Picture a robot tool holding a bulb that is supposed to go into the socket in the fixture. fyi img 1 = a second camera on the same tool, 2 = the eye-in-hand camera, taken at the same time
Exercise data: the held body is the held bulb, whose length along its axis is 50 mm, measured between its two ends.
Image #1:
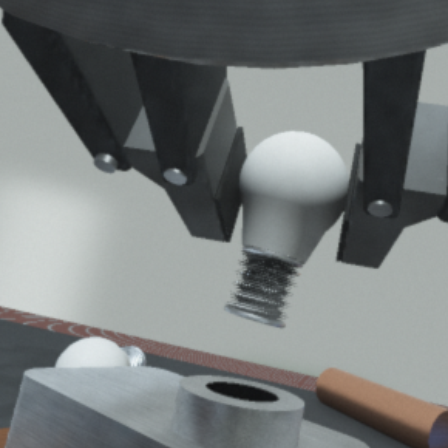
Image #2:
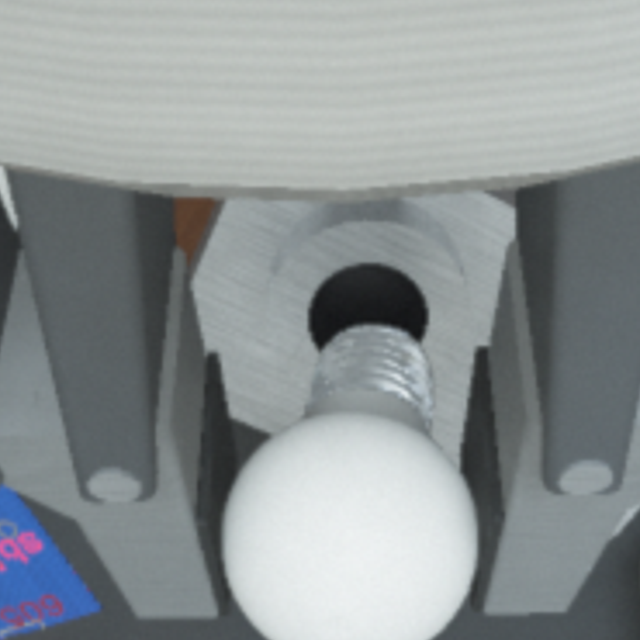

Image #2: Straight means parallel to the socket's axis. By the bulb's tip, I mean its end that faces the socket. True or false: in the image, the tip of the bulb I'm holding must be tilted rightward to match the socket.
False
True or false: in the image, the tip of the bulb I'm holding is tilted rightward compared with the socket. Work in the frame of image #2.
True
